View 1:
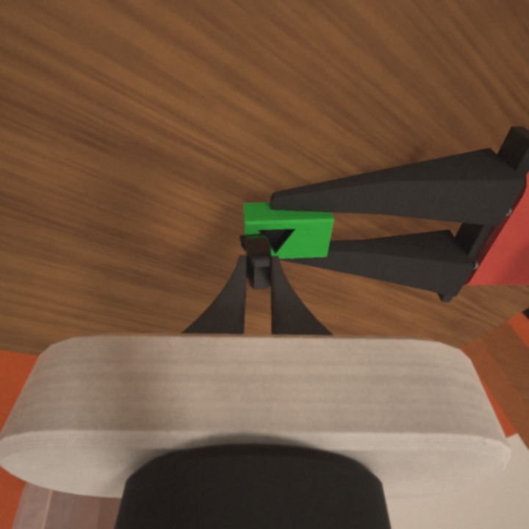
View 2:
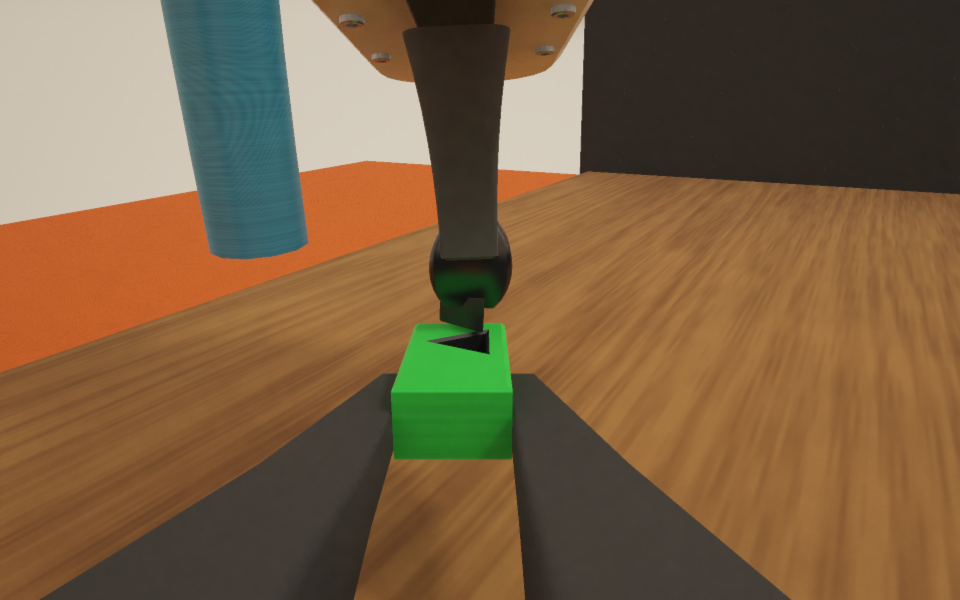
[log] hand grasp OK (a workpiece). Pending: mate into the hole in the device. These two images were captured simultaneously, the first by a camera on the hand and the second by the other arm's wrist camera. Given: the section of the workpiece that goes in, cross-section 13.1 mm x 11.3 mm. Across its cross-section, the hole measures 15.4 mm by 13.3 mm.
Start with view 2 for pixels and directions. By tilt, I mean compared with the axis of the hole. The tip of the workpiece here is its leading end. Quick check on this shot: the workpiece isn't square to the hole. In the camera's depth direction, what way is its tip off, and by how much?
Away from the camera, 5°
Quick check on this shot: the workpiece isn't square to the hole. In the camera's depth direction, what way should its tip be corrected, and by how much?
Toward the camera, 5°
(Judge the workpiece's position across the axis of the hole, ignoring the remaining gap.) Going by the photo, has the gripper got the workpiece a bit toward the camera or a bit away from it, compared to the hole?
A bit away from the camera, 11.1 mm.
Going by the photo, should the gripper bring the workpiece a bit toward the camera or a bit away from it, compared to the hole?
A bit toward the camera, 11.1 mm.
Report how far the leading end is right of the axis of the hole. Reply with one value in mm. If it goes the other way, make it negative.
0.2
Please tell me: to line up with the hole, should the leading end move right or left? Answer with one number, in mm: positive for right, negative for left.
-0.2
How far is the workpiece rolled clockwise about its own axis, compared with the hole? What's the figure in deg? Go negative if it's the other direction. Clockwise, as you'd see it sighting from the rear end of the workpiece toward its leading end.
0
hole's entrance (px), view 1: (276, 237)
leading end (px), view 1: (253, 240)
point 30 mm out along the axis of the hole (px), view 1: (283, 283)
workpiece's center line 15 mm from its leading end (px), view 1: (257, 260)
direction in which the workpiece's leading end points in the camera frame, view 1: [-0.16, -0.65, 0.75]
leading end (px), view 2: (468, 322)
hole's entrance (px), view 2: (467, 341)
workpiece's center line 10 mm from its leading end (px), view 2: (470, 286)
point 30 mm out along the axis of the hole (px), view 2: (466, 216)
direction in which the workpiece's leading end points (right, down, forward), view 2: [-0.05, 0.94, 0.35]
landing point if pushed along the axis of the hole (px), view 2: (468, 326)
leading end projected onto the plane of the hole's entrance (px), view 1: (253, 238)
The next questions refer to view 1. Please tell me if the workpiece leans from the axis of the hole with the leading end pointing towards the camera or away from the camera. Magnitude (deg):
2° away
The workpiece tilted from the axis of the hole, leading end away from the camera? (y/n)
yes
